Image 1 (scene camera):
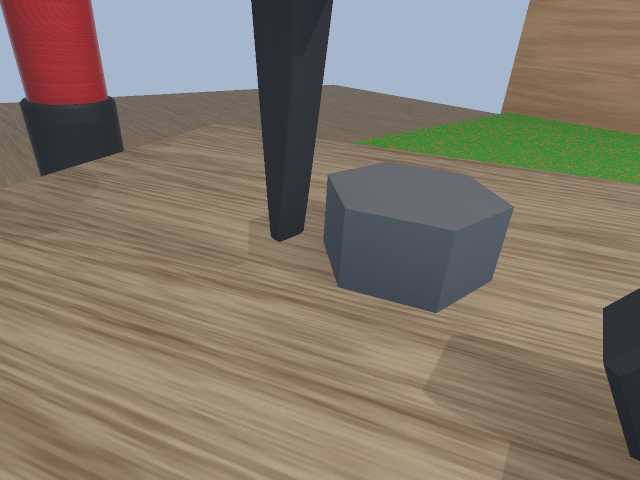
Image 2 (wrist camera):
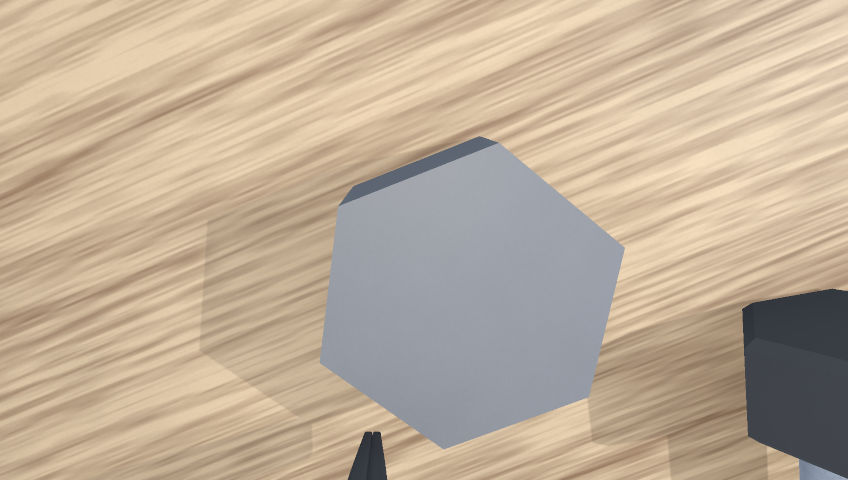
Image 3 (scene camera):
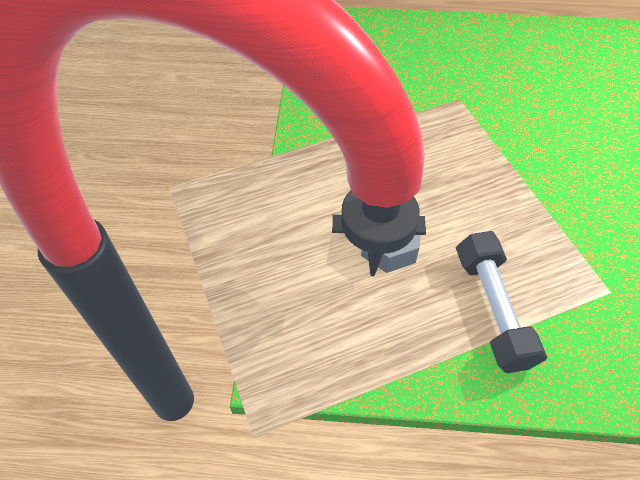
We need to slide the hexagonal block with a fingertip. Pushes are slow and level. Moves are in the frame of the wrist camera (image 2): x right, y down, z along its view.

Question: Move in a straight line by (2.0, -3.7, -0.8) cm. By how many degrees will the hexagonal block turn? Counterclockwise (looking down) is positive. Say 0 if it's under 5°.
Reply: 0
